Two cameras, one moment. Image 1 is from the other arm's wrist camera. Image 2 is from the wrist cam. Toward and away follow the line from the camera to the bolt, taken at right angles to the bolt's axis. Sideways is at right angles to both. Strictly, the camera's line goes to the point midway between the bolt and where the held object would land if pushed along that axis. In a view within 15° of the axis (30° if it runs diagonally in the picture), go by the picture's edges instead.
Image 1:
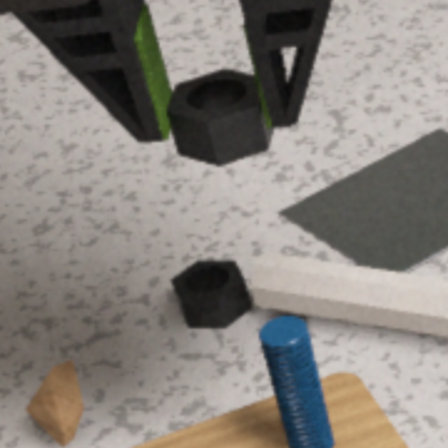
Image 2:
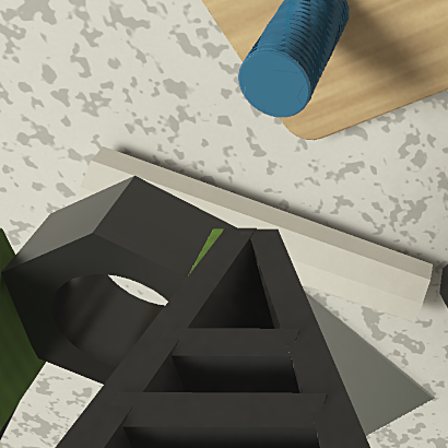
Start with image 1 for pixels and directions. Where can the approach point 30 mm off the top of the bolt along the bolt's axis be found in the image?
(249, 195)

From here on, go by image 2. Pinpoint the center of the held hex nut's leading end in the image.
(158, 261)

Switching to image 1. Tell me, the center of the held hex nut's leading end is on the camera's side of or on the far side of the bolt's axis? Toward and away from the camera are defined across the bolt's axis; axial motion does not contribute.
camera's side

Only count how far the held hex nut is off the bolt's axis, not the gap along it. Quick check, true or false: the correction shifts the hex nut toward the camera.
False

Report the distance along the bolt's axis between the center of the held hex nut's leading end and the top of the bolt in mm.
43 mm

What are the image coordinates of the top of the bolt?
(282, 329)

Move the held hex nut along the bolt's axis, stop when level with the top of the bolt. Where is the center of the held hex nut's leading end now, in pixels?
(278, 338)

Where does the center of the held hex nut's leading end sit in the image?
(228, 139)

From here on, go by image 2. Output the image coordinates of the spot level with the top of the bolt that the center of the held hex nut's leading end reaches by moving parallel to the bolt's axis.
(275, 66)

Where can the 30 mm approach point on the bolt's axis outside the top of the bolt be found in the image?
(203, 209)

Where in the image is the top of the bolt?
(274, 86)

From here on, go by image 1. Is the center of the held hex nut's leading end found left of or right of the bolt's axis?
left
